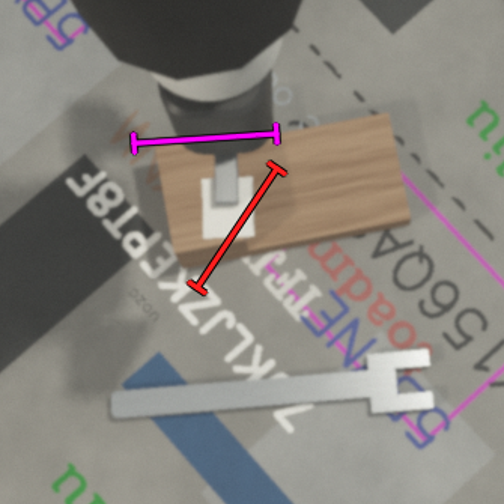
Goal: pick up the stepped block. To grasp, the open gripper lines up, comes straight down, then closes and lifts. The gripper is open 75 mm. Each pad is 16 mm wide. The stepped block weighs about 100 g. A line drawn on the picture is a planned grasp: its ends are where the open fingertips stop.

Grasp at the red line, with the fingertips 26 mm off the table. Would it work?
No
